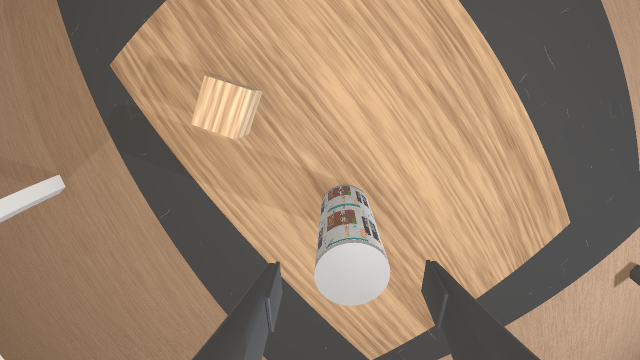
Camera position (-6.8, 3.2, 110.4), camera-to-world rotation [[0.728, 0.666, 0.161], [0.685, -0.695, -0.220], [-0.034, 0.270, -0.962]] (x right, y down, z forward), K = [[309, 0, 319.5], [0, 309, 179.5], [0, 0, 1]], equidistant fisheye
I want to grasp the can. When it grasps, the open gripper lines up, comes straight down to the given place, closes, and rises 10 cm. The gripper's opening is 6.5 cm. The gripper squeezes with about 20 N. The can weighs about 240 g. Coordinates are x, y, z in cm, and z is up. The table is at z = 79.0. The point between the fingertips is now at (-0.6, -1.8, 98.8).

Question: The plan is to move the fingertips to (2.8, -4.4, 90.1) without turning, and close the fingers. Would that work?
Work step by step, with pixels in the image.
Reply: Open fingertips: (309, 260) and (394, 259)
Their height above the table: 11.1 cm
Way in: clear.
The fingers overlap it by 2.3 cm from their tips.
Width at the pads: 5.2 cm
Once gripped, the pads press on it head-on.
Weight: about 240 g
Center of mass: (347, 234), 0.1 cm horizontally from the middle of where it's gripped
The pads can hold that.
Answer: Yes

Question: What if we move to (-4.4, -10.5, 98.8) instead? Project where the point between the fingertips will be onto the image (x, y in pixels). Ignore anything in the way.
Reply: (189, 324)

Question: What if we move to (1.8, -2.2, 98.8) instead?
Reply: (381, 311)

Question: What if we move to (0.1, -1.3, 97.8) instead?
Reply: (369, 268)

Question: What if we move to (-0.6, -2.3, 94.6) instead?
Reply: (343, 242)
